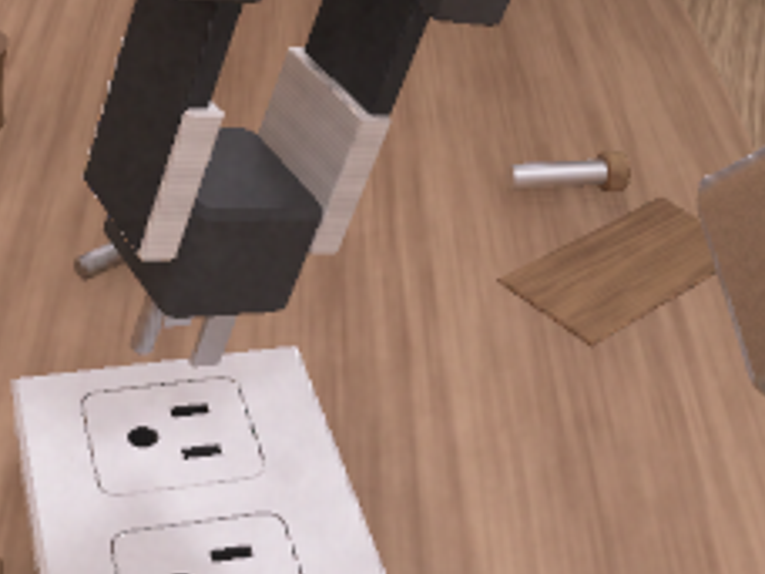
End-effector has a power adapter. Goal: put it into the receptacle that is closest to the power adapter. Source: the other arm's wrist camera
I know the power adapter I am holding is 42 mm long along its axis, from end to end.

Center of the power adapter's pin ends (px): (166, 346)
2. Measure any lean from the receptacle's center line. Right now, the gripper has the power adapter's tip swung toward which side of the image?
Left
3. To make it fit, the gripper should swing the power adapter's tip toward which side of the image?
Right
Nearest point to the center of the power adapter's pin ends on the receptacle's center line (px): (171, 347)
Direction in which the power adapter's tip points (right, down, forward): [-0.29, 0.76, 0.58]
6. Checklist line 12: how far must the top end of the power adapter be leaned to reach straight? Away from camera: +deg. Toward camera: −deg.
-4°
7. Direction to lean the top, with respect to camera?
Toward the camera.
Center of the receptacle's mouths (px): (171, 433)
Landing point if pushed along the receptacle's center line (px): (166, 432)
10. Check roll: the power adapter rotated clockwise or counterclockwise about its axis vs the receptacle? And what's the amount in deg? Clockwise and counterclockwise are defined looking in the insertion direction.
Counterclockwise, 16°
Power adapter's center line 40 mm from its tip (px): (226, 173)
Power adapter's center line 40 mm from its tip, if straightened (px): (166, 173)
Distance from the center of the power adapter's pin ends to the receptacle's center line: 1 mm
